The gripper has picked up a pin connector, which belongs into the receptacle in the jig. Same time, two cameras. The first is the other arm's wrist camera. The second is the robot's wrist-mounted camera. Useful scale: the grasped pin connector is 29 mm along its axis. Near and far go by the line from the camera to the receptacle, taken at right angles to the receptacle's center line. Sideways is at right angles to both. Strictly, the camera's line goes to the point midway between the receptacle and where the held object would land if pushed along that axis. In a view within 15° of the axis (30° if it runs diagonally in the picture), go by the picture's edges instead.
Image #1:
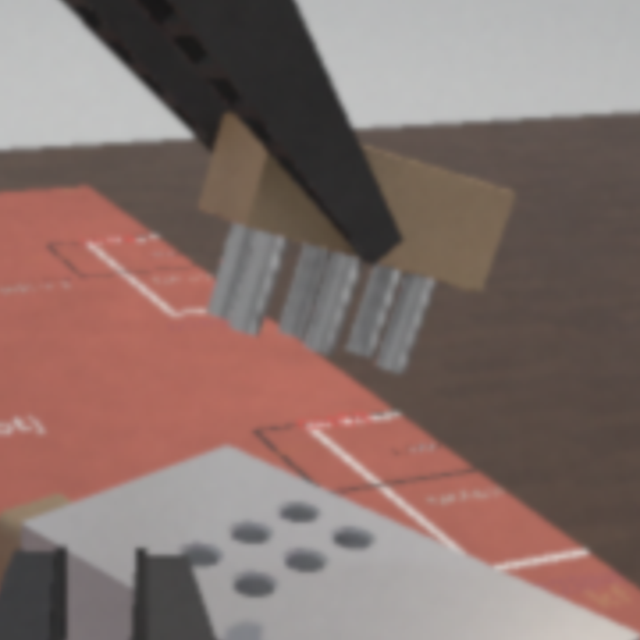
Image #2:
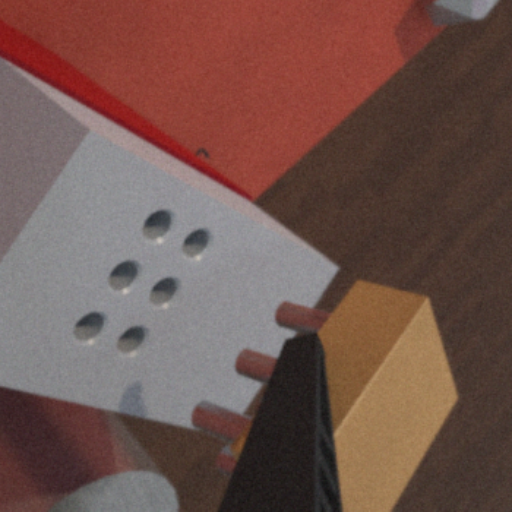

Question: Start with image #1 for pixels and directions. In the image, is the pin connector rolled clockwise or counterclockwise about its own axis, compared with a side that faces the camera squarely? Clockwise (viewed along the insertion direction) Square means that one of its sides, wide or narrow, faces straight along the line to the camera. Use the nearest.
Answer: counterclockwise
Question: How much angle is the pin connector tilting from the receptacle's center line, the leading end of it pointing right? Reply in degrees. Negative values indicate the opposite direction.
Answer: -12
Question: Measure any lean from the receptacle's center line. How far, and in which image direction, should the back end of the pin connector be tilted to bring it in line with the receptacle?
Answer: 12° to the left
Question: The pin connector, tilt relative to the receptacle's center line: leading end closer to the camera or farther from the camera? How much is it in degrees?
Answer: closer, 15°
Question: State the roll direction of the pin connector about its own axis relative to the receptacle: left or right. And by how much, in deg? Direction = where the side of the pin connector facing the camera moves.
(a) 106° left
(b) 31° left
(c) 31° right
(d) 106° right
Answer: b
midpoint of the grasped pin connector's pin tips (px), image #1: (304, 342)
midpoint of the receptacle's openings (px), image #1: (277, 546)
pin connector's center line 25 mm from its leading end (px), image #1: (357, 177)
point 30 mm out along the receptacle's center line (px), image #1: (294, 375)
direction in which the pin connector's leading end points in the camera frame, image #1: [-0.27, 0.92, 0.29]
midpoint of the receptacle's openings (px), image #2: (145, 285)
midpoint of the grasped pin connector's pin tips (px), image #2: (255, 384)
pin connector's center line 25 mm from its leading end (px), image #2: (371, 426)
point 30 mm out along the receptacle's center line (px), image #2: (232, 368)
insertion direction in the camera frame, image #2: [-0.65, -0.41, 0.64]
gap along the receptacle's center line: 35 mm
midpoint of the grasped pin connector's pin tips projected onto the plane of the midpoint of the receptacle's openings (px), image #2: (150, 284)
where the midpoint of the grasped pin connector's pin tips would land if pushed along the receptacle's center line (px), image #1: (283, 547)
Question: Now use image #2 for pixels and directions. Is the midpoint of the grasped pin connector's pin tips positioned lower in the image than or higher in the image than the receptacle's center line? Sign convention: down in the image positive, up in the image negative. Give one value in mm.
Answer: -1
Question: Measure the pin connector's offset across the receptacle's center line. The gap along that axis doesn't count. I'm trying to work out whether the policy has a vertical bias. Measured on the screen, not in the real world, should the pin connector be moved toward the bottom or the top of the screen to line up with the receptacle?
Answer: Bottom
